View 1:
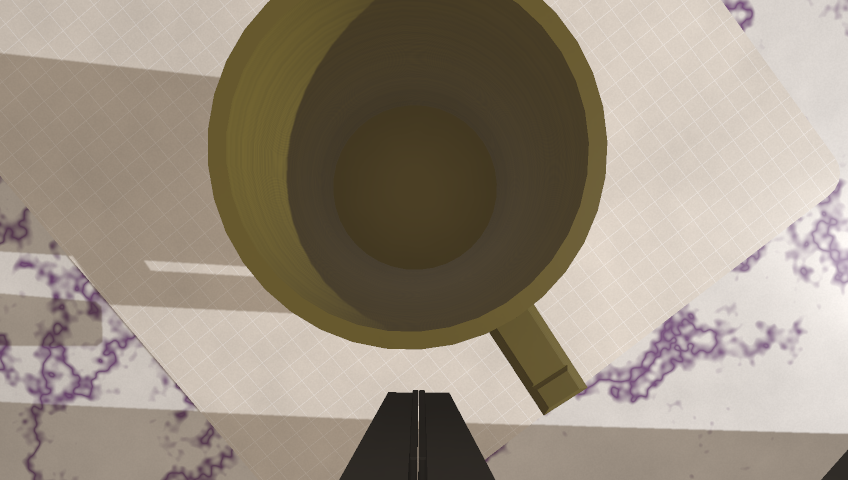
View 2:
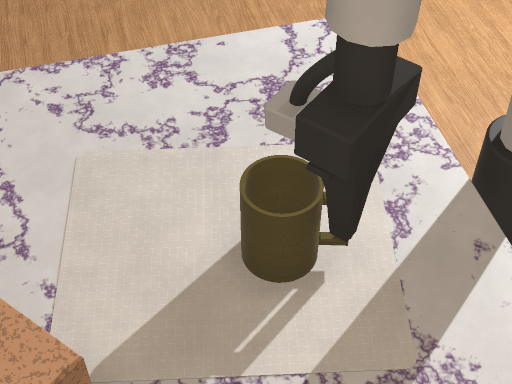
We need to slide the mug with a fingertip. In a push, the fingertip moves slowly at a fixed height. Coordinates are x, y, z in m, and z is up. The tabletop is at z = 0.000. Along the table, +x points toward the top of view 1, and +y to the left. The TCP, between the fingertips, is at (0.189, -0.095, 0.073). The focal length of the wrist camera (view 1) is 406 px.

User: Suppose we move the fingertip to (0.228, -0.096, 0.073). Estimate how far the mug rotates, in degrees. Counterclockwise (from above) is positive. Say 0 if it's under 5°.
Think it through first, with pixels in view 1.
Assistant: The push goes from (418, 423) to (422, 272).
In view 1, it goes mostly up.
The center of mass is at (424, 196). Projected to the push's height, it's at (425, 190).
The push's line passes through the center of mass.
Pushing up, through the center of mass, slides it with almost no turn.
Answer: 0
